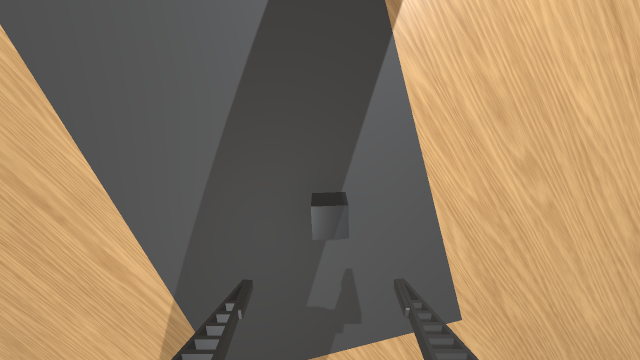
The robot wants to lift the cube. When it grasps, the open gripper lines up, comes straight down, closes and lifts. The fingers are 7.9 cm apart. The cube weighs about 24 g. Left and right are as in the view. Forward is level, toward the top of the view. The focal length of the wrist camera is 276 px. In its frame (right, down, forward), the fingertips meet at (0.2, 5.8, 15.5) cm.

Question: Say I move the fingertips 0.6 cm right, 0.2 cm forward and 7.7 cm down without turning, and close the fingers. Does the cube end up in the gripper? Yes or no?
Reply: Yes

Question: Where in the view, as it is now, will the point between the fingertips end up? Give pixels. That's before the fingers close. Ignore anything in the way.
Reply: (330, 218)

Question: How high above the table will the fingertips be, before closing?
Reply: 2.4 cm

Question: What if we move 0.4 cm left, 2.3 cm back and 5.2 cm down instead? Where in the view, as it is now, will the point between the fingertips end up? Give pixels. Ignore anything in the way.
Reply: (317, 263)

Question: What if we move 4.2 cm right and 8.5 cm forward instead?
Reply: (414, 132)

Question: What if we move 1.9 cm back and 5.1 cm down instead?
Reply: (322, 259)

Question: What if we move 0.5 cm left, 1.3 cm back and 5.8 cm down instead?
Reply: (315, 247)

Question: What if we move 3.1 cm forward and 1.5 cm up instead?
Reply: (323, 251)

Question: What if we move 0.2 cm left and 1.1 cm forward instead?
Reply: (320, 266)
